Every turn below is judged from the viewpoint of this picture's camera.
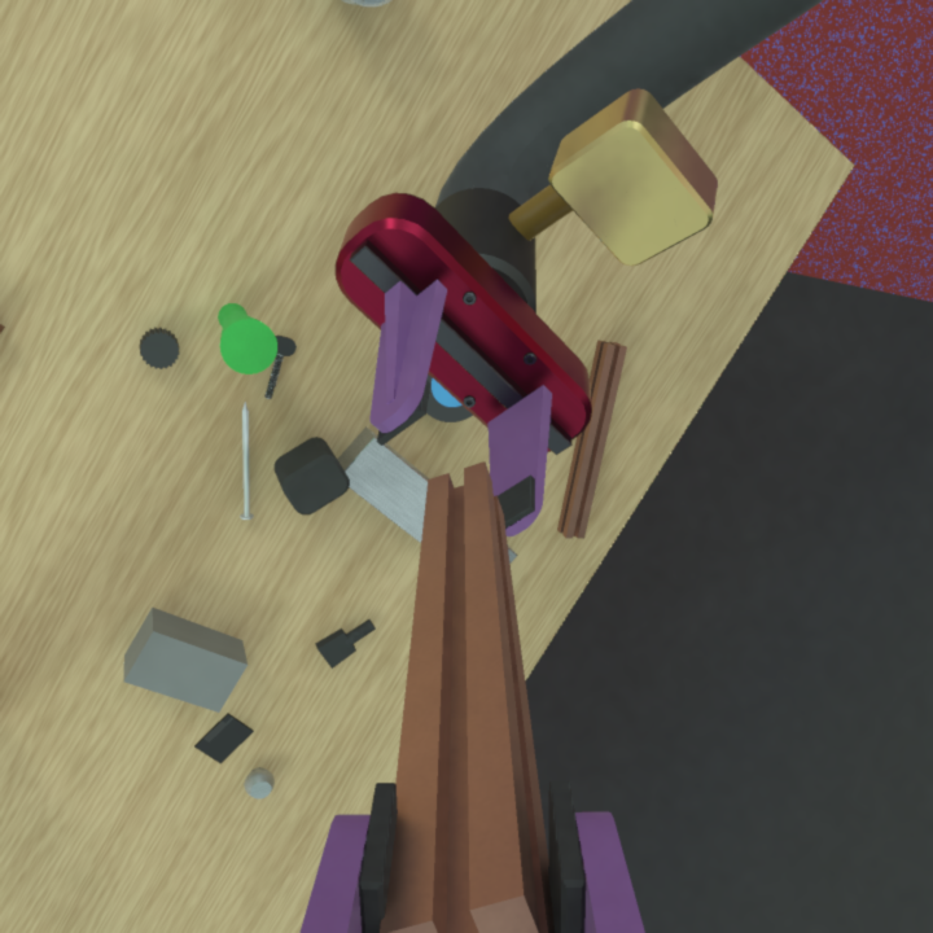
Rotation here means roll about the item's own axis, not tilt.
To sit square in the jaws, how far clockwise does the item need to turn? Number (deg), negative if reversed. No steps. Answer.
17

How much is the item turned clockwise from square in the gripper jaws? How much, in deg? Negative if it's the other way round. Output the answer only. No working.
-17
